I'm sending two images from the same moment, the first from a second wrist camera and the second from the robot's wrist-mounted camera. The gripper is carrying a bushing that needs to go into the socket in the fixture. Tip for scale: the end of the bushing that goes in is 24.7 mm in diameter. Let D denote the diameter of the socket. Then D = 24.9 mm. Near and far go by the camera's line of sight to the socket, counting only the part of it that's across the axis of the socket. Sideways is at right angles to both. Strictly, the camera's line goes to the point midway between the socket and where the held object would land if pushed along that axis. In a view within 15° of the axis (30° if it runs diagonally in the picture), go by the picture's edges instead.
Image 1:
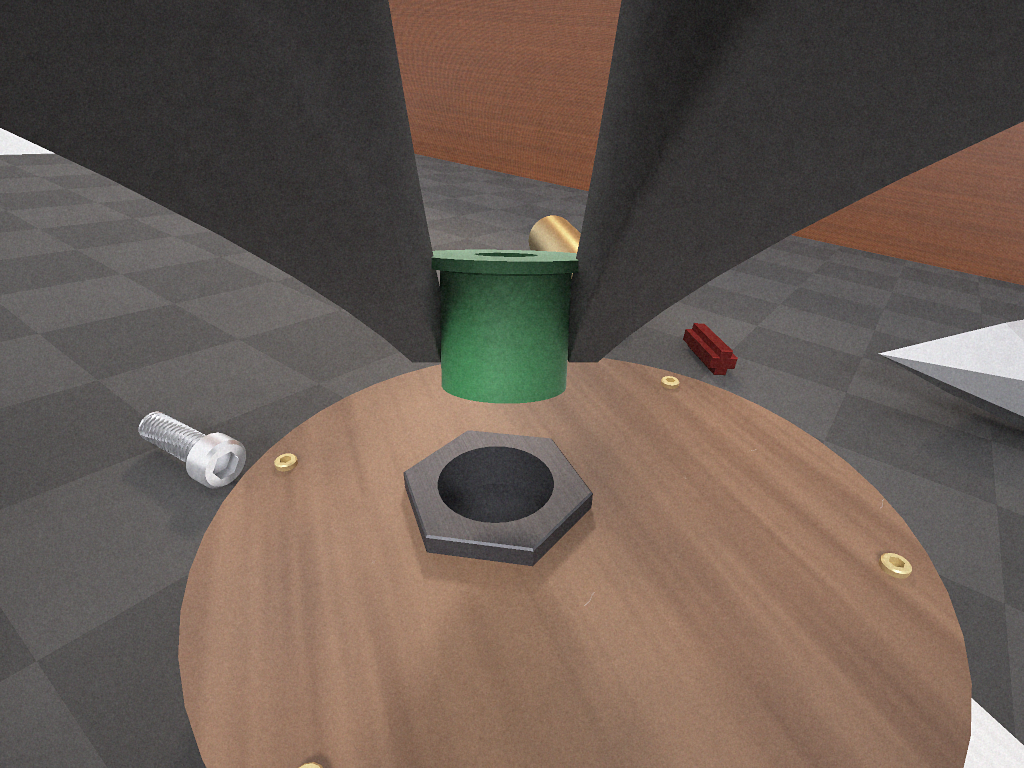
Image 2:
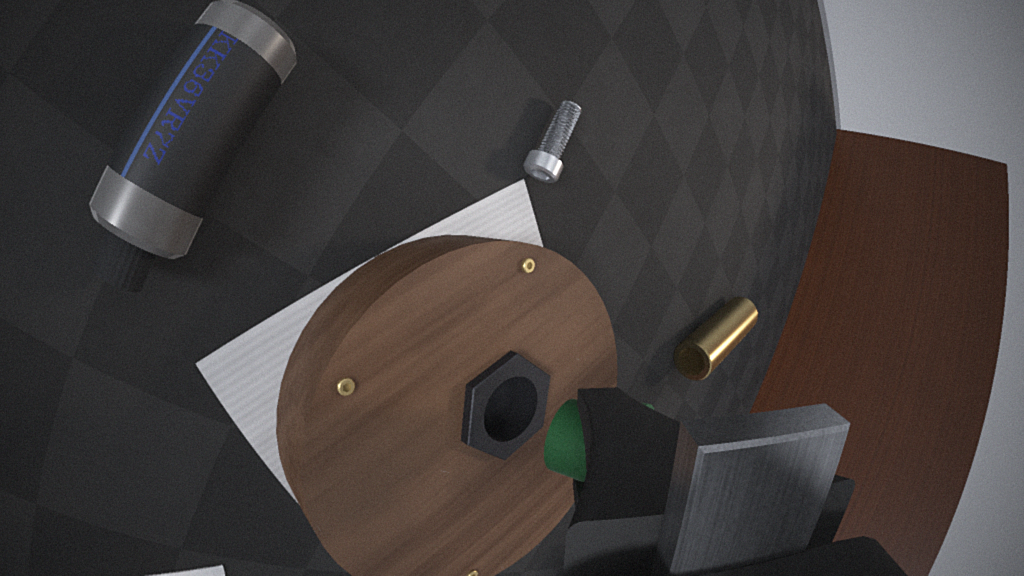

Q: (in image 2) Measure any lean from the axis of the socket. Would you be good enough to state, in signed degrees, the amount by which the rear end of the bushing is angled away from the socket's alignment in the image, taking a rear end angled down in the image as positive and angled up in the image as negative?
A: -8°

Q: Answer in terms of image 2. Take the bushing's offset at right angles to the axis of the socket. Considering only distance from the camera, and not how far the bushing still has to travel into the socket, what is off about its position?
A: It is too far from the camera

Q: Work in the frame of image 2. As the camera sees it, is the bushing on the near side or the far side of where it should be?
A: the far side

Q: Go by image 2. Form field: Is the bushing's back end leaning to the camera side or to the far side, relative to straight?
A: The back end leans 12° to the far side.

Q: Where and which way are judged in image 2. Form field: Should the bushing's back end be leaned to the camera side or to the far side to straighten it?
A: The back end should be leaned 12° to the camera side.

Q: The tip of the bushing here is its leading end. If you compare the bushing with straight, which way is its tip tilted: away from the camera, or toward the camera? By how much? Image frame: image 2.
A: Toward the camera, 12 degrees
